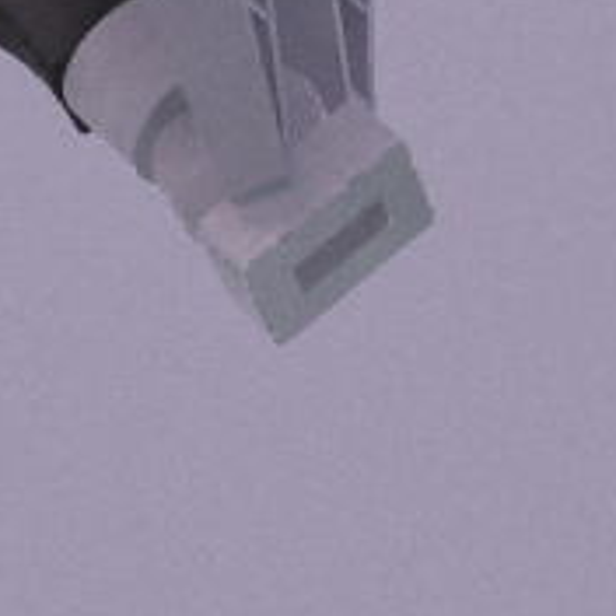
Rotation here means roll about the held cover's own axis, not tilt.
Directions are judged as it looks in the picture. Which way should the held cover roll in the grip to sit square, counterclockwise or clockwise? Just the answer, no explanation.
counterclockwise

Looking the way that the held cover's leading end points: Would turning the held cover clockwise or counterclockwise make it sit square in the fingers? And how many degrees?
clockwise, 16.4°

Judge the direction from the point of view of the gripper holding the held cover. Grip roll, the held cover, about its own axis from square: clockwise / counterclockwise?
counterclockwise

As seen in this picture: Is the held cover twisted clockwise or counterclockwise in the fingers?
clockwise
